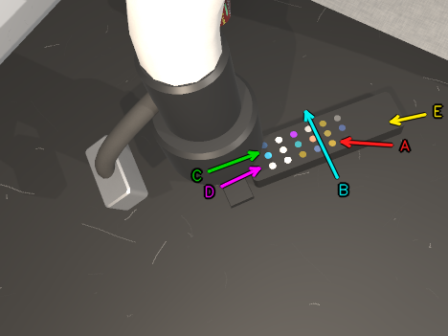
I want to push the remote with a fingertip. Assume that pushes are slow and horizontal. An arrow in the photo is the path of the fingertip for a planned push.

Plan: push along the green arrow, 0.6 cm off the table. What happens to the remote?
It slides along with almost no turn.
